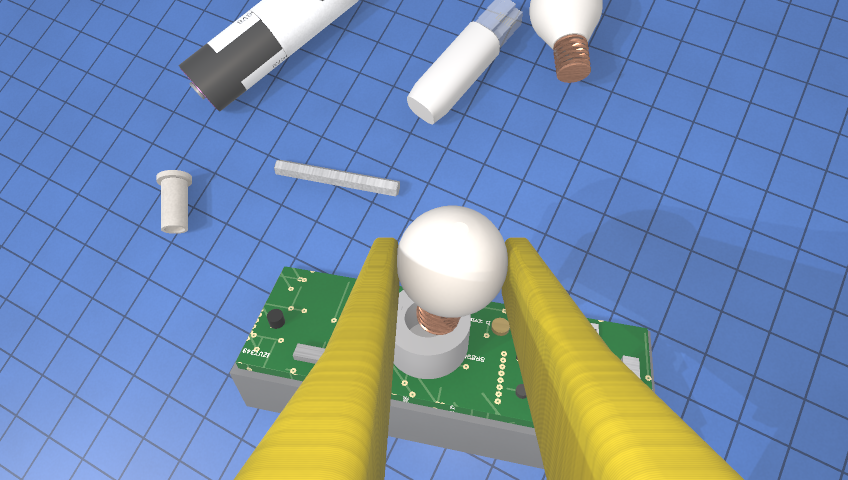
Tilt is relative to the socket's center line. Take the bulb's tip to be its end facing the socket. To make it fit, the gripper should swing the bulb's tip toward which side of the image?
Right
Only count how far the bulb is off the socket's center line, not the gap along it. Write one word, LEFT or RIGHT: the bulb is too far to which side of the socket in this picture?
RIGHT
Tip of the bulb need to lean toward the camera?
Yes
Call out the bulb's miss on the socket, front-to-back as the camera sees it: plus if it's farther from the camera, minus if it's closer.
-5.7 mm
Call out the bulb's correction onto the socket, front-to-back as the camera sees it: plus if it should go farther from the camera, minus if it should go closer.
+5.7 mm
